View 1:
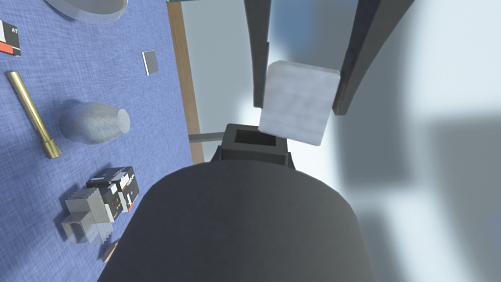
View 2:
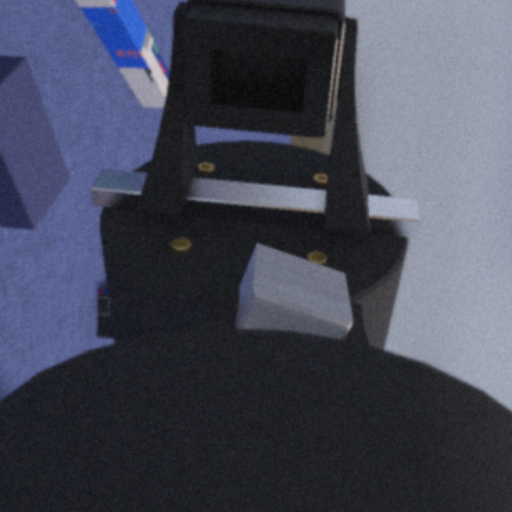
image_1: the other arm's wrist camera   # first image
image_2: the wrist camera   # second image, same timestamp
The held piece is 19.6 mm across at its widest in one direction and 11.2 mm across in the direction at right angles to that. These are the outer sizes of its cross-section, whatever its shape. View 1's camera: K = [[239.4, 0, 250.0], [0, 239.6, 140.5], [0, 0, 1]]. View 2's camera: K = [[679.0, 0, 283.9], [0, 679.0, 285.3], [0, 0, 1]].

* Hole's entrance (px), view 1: (255, 137)
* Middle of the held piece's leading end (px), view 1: (290, 133)
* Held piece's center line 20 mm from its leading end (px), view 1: (305, 71)
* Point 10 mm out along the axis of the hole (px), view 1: (257, 120)
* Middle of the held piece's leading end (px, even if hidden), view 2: (291, 278)
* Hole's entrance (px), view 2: (257, 81)
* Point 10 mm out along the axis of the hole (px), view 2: (252, 100)
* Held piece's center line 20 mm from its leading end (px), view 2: (292, 328)
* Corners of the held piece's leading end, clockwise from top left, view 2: (259, 246), (338, 273), (321, 309), (244, 283)
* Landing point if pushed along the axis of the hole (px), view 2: (298, 217)
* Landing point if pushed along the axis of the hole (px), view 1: (280, 187)
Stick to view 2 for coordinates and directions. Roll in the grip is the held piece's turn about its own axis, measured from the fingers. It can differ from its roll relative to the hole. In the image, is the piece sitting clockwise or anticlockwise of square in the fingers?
clockwise
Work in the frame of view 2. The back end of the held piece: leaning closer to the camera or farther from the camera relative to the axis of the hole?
Closer
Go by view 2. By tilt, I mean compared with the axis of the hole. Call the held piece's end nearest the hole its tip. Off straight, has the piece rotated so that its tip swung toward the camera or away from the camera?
Away from the camera
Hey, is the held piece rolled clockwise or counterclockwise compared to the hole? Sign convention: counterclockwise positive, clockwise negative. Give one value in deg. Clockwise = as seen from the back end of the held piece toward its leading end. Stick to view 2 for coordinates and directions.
-16.3
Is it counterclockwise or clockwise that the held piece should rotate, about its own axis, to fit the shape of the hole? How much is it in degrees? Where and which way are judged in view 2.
Counterclockwise, 16.3 degrees
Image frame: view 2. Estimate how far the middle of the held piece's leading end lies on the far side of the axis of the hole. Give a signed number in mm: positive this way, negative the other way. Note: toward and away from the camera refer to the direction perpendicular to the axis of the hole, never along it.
31.3
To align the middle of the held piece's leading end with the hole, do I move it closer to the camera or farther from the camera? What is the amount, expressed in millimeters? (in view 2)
Closer, 31.3 mm
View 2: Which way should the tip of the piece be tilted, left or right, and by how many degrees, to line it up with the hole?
Right, 2.5 degrees
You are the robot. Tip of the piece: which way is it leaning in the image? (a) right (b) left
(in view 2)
b
